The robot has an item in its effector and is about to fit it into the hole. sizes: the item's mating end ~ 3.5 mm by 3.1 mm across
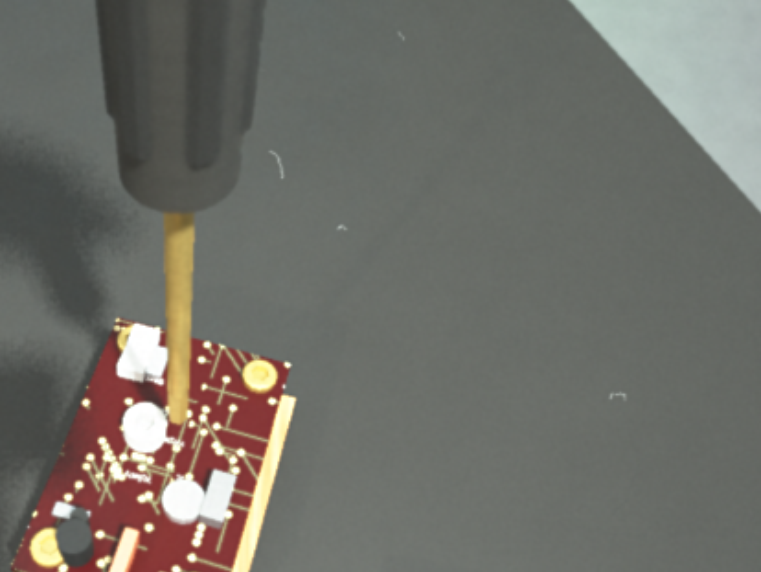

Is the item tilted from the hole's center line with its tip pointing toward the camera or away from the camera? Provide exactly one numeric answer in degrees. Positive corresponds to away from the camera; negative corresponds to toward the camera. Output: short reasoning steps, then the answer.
Tip at x=177, y=416
50 mm back along its center line: x=179, y=223
If it were straight, that would be at x=196, y=210
The difference has a component of 13.6 px toward the camera
At about 6.31 px/mm, that's 13.6 / 6.31 = 2.2 mm
Its top leans asin(2.2 / 50) = 3° that way, so its tip points away from the camera
=> 3

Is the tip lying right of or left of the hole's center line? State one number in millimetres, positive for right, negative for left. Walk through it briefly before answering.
Tip at x=177, y=416, hole at x=144, y=420
Gap along the axis ≈ 8.5 mm
Pushed straight in, it lands at x=176, y=438
Its miss has a component of 31.9 px right
Scale that way ≈ 5.33 px/mm
Offset = 31.9 / 5.33 = 6.0 mm
=> 6.0

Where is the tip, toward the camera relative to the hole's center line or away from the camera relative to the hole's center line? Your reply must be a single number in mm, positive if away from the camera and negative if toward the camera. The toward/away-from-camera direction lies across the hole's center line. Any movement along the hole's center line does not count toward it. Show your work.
Tip at x=177, y=416, hole at x=144, y=420
Gap along the axis ≈ 8.5 mm
Pushed straight in, it lands at x=176, y=438
Its miss has a component of 16.7 px toward the camera
Scale that way ≈ 4.69 px/mm
Offset = 16.7 / 4.69 = 3.6 mm
=> -3.6

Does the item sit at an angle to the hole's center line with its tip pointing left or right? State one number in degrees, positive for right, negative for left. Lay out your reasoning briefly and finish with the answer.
Tip at x=177, y=416
50 mm back along its center line: x=179, y=223
If it were straight, that would be at x=196, y=210
The difference has a component of 16.6 px left
At about 8.45 px/mm, that's 16.6 / 8.45 = 2.0 mm
Its top leans asin(2.0 / 50) = 2° that way, so its tip points right
=> 2
